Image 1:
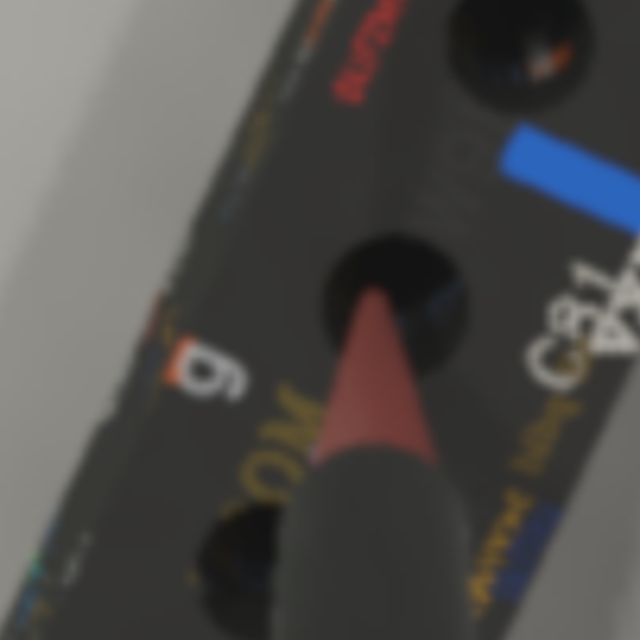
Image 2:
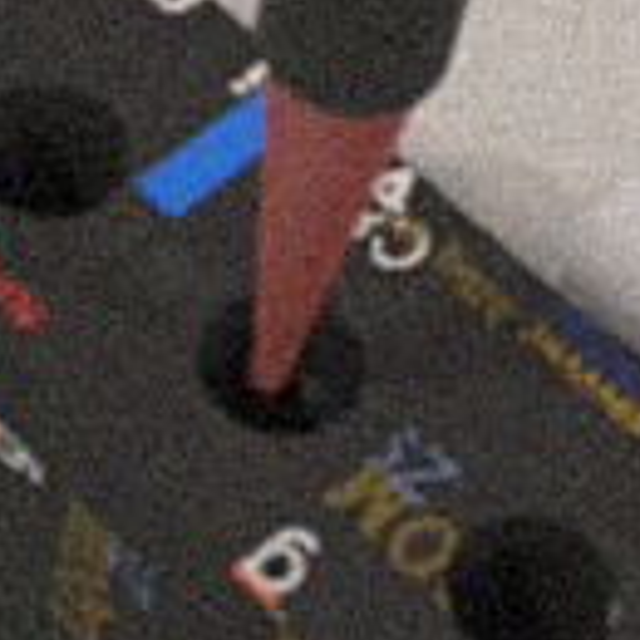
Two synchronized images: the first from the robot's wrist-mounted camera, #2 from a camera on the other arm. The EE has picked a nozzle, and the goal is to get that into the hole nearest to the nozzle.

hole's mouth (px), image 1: (395, 307)
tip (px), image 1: (373, 303)
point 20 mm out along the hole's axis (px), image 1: (397, 423)
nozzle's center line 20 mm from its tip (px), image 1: (373, 418)
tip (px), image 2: (268, 378)
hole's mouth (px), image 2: (281, 362)
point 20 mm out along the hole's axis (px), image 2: (326, 186)
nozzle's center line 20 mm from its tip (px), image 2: (311, 202)
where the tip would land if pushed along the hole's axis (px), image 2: (267, 379)
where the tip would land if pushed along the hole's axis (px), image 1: (373, 302)
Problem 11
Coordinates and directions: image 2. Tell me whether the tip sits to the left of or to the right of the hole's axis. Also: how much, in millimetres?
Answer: left, 0.6 mm
